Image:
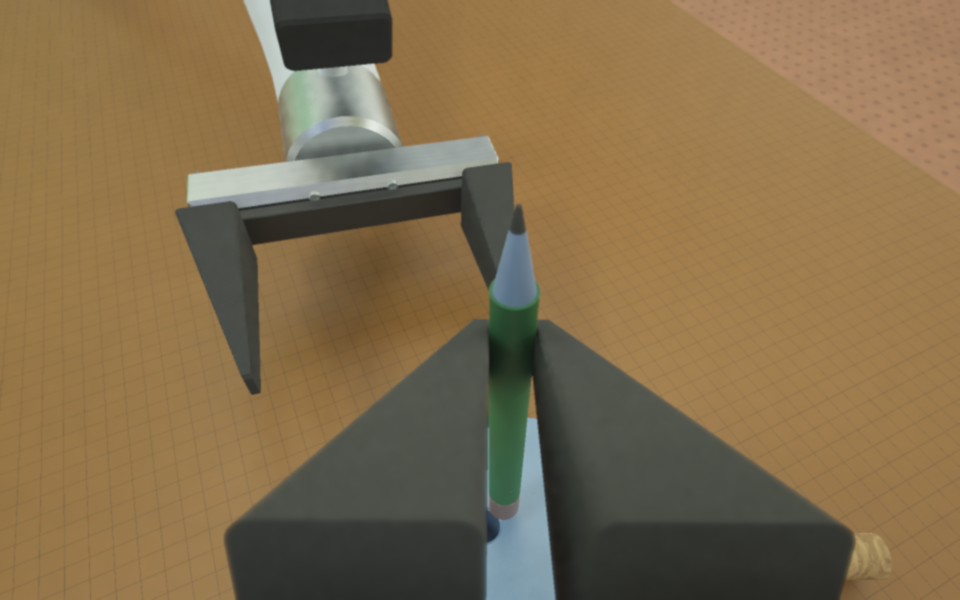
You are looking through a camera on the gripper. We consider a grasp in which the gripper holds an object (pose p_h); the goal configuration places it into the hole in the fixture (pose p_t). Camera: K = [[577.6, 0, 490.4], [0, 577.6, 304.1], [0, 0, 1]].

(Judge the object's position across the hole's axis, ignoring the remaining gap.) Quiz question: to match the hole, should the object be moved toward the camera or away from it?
Toward it

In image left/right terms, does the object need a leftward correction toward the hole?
Yes

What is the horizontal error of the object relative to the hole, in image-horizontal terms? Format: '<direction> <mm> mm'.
right 6.4 mm

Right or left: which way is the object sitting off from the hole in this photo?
right

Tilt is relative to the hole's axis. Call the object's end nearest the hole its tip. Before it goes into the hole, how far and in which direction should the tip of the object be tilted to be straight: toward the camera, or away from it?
2° away from the camera

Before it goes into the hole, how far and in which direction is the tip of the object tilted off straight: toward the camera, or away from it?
2° toward the camera

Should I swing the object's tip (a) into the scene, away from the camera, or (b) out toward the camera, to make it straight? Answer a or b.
a
